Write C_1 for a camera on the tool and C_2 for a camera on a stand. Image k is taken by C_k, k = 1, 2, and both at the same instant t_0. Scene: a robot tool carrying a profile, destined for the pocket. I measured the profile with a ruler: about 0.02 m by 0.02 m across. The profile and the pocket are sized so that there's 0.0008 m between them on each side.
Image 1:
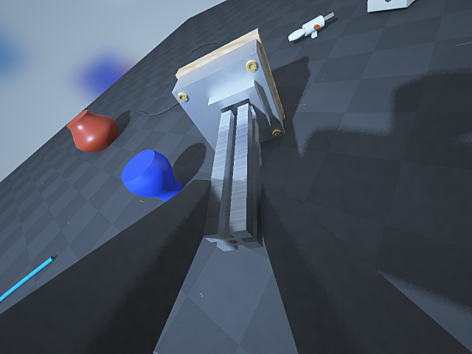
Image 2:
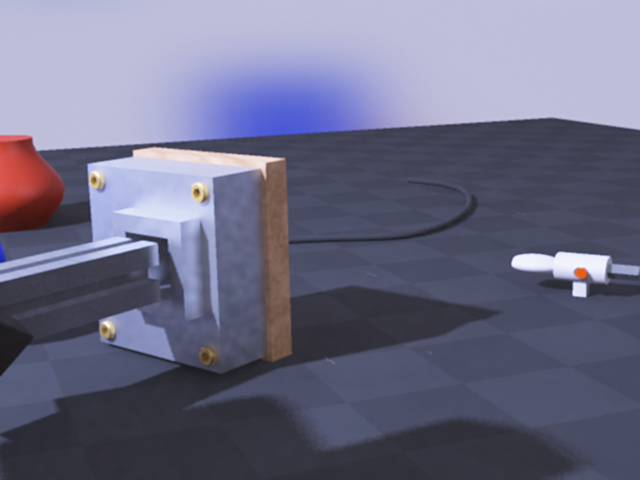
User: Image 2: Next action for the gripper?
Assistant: It's lined up and straight, so push it straight in.

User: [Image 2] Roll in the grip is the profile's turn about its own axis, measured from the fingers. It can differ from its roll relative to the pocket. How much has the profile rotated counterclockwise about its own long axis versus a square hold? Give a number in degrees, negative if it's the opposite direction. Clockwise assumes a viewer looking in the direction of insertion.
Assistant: 27

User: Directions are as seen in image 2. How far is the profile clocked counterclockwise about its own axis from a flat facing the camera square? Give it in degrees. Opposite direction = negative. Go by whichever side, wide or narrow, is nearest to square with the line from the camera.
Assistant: -17
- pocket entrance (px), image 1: [240, 116]
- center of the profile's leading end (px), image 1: [240, 120]
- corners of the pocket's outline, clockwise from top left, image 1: [220, 109], [248, 98], [259, 123], [233, 132]
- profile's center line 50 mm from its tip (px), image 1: [237, 174]
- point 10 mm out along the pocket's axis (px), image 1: [239, 125]
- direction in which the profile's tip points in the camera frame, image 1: [0.05, -0.78, 0.62]
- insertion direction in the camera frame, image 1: [0.05, -0.78, 0.62]
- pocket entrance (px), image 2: [148, 265]
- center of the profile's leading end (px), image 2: [139, 268]
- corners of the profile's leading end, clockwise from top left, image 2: [117, 236], [157, 243], [161, 301], [121, 292]
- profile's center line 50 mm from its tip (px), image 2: [14, 301]
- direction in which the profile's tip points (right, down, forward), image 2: [0.62, -0.18, 0.76]
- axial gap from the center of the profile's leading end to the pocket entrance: 4.0 mm
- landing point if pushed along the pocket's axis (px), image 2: [148, 266]
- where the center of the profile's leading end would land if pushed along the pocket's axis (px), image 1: [240, 116]
